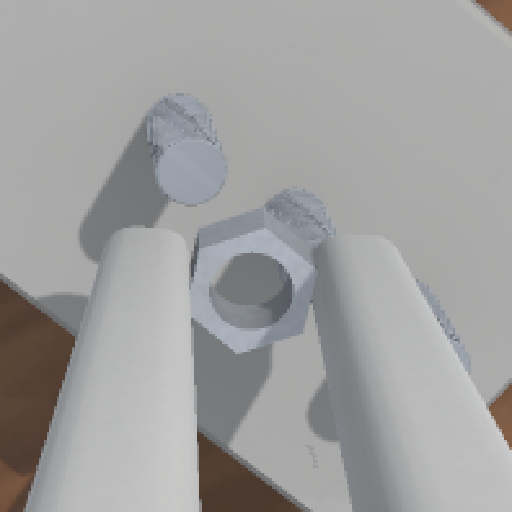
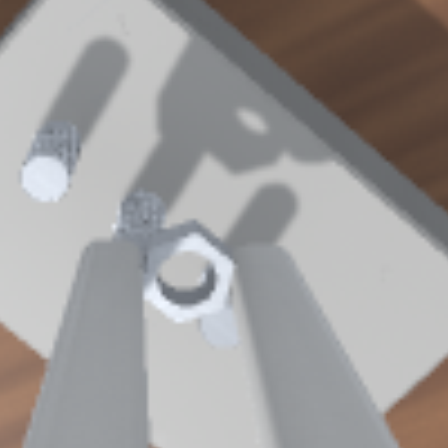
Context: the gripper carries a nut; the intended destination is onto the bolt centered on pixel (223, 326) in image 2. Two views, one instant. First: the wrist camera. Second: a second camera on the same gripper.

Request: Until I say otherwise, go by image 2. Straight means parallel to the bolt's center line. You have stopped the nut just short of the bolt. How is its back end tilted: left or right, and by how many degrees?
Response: Right, 4°
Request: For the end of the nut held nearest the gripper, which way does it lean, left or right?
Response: right
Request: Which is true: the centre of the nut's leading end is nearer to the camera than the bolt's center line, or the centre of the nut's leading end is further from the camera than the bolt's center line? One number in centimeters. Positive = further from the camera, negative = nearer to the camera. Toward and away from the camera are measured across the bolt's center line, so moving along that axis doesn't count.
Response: -0.82
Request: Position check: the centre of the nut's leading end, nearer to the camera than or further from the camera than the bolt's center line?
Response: Nearer
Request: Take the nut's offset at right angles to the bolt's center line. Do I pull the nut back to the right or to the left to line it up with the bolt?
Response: right
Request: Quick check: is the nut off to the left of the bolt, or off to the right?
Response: It's off to the left.
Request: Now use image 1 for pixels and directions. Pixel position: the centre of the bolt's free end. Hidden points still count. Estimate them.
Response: [191, 172]
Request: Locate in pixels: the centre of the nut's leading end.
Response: [248, 268]
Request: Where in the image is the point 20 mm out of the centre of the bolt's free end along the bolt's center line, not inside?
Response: [215, 256]
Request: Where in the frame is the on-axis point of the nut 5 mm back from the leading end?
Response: [251, 291]
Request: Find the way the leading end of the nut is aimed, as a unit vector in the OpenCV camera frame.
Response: [0.04, -0.34, 0.94]
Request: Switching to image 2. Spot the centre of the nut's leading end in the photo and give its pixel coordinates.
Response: [184, 262]
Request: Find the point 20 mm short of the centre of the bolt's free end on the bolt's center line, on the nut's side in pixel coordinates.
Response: [224, 408]
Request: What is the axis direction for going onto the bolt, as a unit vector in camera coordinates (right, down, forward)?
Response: [0.11, -0.35, 0.93]
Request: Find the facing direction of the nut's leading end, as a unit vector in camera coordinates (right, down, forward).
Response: [0.04, -0.34, 0.94]
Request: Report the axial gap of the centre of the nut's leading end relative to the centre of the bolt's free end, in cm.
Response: 0.05 cm
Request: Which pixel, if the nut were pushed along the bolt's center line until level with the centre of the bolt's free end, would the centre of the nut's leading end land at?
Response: [185, 260]
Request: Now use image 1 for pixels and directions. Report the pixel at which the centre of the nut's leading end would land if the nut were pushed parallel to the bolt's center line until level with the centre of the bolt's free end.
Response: [247, 266]
